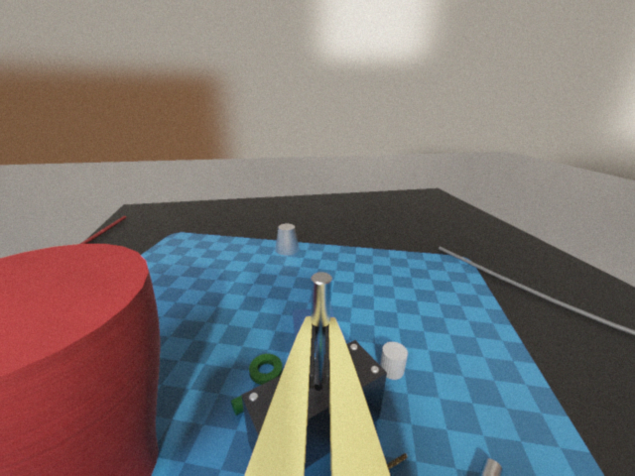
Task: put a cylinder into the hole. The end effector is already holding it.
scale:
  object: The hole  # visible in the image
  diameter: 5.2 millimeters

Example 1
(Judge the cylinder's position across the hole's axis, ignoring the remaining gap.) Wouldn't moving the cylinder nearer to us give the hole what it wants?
No
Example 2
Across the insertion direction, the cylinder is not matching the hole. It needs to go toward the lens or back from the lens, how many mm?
Back from the lens, 2.0 mm.
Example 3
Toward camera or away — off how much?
2.0 mm toward the camera.
